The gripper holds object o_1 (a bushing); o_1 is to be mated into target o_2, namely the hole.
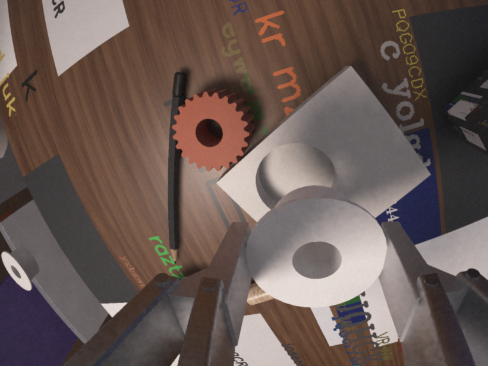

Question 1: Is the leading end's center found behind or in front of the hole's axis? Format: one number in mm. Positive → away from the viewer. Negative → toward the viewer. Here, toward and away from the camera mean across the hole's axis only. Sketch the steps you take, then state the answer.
Leading end at (314, 225), hole at (296, 182)
Gap along the axis ≈ 32.8 mm
Pushed straight in, it lands at (311, 193)
Its miss has a component of 11.2 px away from the viewer
Scale that way ≈ 1.65 px/mm
Offset = 11.2 / 1.65 = 6.8 mm
Answer: 6.8
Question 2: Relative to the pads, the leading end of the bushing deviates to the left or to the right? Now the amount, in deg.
0 degrees
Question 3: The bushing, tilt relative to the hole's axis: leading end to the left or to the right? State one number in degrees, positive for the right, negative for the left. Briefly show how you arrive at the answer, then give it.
Leading end at (314, 225)
20 mm back along its center line: (316, 252)
If it were straight, that would be at (316, 252)
The difference has a component of 0.0 px to the right
At about 2.58 px/mm, that's 0.0 / 2.58 = 0.0 mm
Its back end leans asin(0.0 / 20) = 0° that way
Answer: 0
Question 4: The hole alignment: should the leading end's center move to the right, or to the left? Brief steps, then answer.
Leading end at (314, 225), hole at (296, 182)
Gap along the axis ≈ 32.8 mm
Pushed straight in, it lands at (311, 193)
Its miss has a component of 15.0 px to the right
Scale that way ≈ 1.82 px/mm
Offset = 15.0 / 1.82 = 8.2 mm
Answer: Left
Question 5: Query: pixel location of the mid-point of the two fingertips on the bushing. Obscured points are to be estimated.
(315, 247)
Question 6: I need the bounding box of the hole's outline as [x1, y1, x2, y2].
[255, 143, 337, 218]
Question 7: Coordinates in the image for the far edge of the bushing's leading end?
(314, 259)
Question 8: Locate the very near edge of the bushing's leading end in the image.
(313, 185)
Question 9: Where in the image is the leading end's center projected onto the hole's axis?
(295, 212)
